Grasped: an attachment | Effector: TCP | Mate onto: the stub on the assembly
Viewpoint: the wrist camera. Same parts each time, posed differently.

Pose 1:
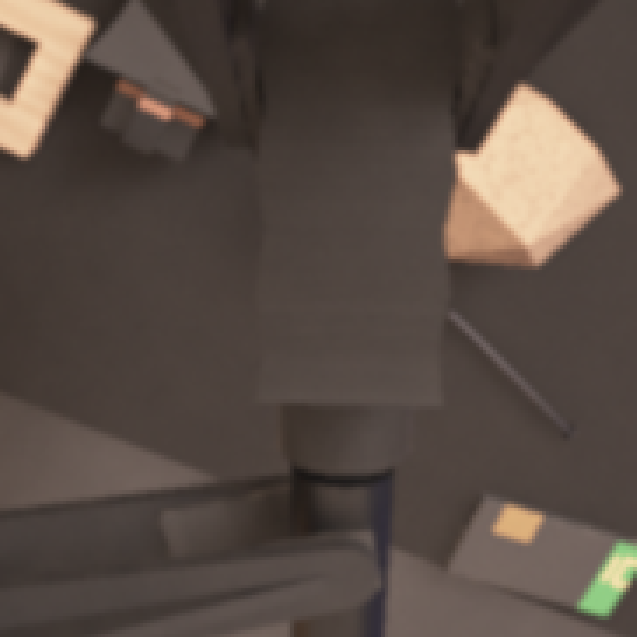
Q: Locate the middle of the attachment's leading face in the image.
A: [344, 445]

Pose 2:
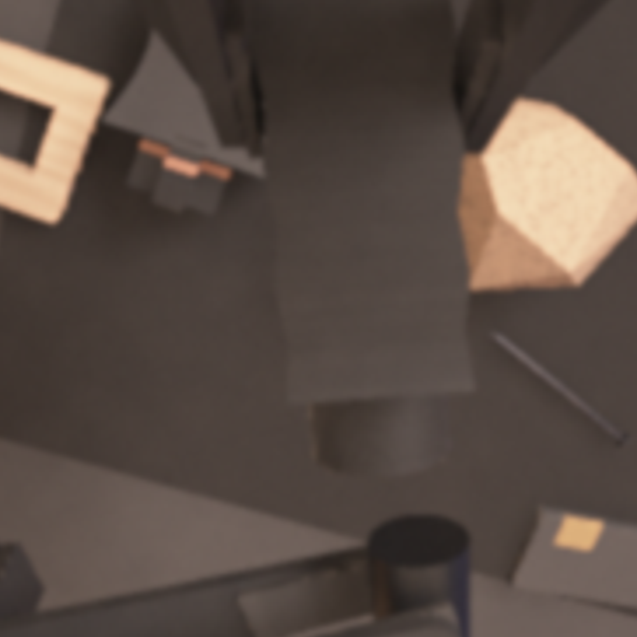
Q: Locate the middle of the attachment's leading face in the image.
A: [380, 451]

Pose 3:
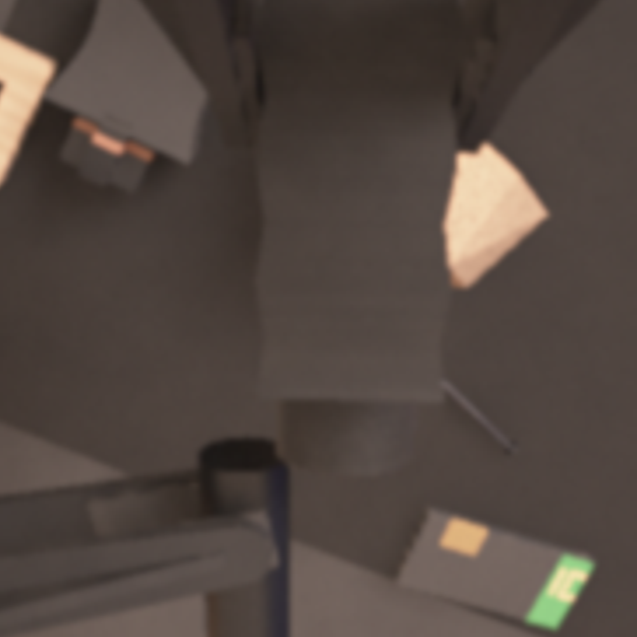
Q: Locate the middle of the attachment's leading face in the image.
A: [344, 450]
